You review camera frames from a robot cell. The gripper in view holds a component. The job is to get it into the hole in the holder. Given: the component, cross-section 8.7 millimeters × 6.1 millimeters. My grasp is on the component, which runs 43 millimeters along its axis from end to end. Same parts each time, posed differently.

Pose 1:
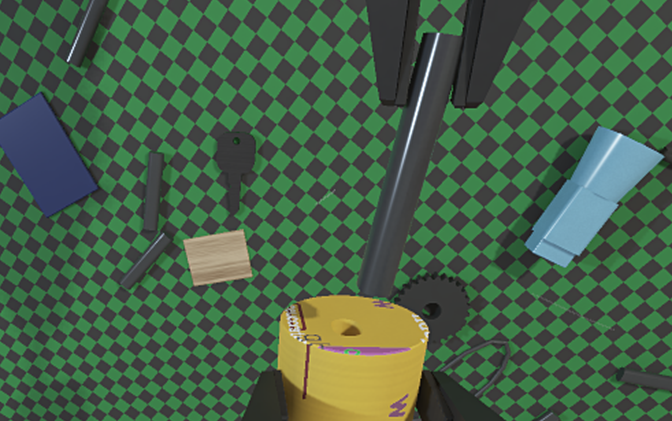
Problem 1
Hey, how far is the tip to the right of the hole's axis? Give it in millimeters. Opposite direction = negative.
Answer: +4.2

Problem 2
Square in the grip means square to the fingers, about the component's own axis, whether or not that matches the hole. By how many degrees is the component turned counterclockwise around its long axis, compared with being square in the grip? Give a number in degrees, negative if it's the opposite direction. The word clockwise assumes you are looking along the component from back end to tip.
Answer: +13

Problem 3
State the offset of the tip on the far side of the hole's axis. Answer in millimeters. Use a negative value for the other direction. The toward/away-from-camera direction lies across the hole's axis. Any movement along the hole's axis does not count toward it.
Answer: -7.1

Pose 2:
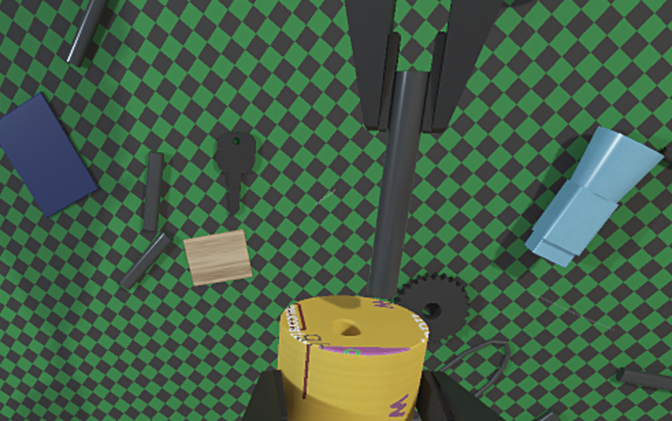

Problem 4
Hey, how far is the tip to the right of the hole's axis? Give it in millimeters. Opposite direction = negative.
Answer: +6.3

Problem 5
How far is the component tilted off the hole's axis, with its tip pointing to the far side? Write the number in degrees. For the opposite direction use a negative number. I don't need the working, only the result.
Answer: 0

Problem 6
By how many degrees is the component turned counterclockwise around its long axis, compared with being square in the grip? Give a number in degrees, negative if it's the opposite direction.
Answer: +4

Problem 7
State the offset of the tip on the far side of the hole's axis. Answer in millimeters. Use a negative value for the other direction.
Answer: +8.0

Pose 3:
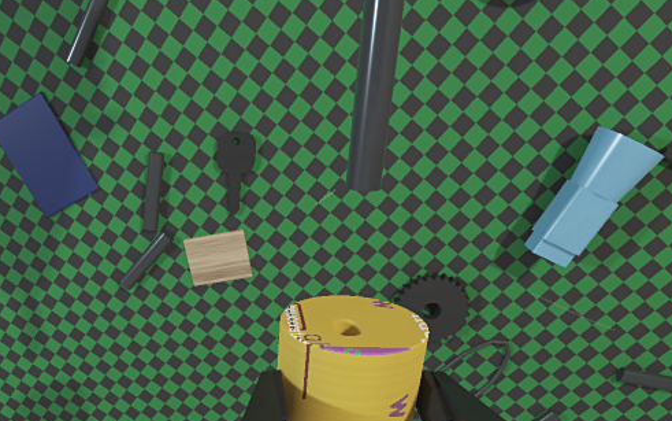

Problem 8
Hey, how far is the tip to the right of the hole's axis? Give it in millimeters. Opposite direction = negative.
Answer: 0.0

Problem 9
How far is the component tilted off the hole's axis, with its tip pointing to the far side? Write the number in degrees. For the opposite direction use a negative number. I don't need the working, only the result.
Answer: 0

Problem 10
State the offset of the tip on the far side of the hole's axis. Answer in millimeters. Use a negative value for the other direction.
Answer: 0.0

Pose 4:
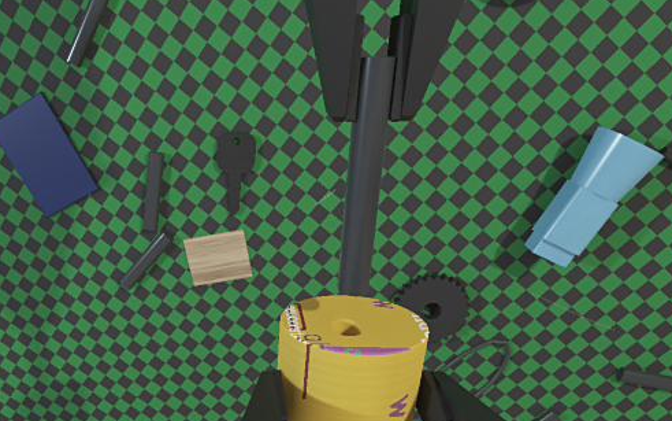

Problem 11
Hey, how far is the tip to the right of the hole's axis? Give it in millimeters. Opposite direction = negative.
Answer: +0.3

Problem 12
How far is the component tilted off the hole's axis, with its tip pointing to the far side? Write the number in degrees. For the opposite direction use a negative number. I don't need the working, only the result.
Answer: +1

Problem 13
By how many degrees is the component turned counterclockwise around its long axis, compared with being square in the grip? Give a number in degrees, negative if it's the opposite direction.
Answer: 0

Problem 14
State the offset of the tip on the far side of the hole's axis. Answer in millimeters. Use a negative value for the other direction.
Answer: +1.5

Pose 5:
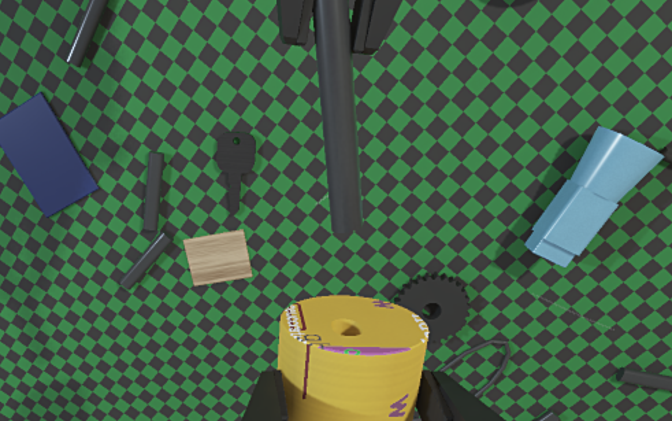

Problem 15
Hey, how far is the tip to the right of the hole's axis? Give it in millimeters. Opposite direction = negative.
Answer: -2.1

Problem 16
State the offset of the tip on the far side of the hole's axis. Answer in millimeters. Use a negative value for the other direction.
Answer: +5.5
